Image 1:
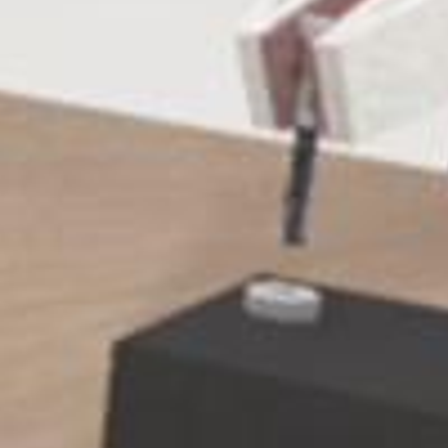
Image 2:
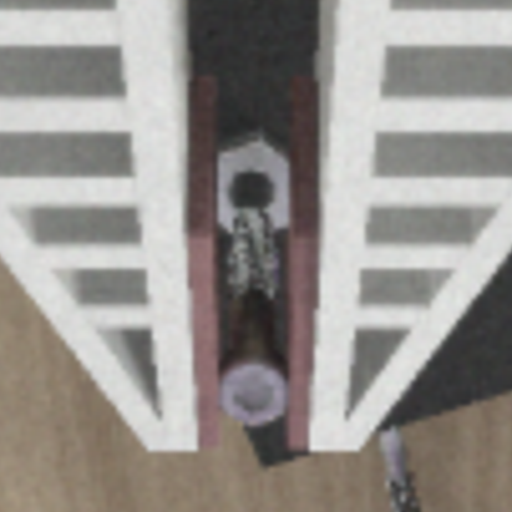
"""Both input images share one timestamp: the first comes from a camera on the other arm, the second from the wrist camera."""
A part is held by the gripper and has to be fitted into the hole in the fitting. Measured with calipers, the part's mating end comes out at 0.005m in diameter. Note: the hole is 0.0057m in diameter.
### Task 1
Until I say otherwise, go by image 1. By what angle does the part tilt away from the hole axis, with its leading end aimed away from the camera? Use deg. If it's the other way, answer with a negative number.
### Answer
0

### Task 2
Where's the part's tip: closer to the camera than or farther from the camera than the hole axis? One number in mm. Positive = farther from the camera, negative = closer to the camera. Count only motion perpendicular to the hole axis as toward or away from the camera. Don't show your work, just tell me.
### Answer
-0.3

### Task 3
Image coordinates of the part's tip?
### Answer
(290, 244)

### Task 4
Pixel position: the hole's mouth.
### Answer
(283, 290)

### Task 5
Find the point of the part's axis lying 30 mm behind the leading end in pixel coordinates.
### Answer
(315, 67)

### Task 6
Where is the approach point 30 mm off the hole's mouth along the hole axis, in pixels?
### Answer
(307, 117)

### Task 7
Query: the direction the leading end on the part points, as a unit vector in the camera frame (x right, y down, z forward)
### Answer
[-0.11, 0.96, 0.27]

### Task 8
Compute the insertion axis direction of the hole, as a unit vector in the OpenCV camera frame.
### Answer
[-0.10, 0.96, 0.27]

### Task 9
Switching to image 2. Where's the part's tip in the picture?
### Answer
(253, 225)

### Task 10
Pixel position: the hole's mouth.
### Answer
(251, 193)

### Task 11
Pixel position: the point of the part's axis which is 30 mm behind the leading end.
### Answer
(253, 353)

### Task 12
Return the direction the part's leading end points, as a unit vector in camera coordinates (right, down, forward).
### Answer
[0.00, -0.60, 0.80]

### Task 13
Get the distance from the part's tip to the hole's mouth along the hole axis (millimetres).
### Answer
8.3 mm

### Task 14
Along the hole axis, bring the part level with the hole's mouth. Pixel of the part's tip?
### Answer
(253, 195)

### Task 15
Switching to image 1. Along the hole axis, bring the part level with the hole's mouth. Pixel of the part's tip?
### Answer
(284, 291)
